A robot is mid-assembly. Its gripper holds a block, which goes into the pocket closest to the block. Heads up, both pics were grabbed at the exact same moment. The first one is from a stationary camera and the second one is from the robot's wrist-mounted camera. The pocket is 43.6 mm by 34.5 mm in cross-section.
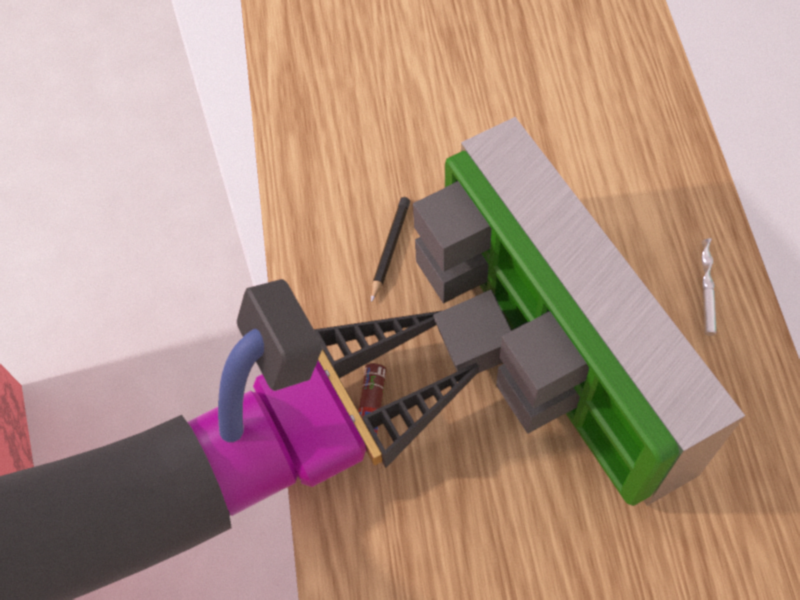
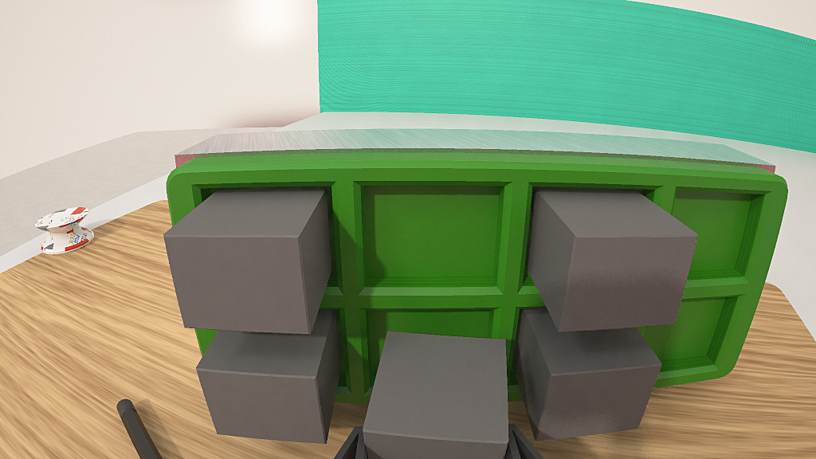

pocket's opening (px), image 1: (510, 312)
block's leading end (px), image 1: (505, 323)
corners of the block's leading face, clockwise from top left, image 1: (491, 290), (515, 339), (518, 355), (495, 307)
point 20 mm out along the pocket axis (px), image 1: (483, 326)
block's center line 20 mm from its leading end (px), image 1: (476, 335)
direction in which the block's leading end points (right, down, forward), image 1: [0.92, -0.40, 0.01]
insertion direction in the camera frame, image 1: [0.88, -0.44, 0.19]
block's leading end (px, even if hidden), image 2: (444, 365)
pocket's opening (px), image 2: (429, 354)
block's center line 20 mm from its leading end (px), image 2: (439, 411)
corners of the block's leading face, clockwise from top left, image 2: (389, 331), (503, 339), (494, 395), (391, 387)
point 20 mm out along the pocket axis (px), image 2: (431, 392)
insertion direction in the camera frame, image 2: [0.00, -0.37, 0.93]
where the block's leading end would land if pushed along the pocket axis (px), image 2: (443, 353)
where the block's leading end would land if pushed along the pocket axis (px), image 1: (514, 318)

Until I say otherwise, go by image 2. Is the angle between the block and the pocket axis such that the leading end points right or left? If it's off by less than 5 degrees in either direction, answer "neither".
right

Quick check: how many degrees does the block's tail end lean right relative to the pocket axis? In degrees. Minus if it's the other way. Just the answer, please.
-8

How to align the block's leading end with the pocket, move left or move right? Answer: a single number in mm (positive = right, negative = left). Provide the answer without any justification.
-4.8

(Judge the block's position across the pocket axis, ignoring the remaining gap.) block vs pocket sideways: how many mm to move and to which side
4.8 mm, left

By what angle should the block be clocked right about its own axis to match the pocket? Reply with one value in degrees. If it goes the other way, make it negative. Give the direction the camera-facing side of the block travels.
0

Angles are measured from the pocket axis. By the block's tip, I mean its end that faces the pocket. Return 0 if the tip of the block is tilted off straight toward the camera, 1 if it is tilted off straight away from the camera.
0

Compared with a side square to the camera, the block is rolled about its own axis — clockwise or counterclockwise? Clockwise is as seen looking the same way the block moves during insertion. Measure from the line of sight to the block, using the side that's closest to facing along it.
counterclockwise
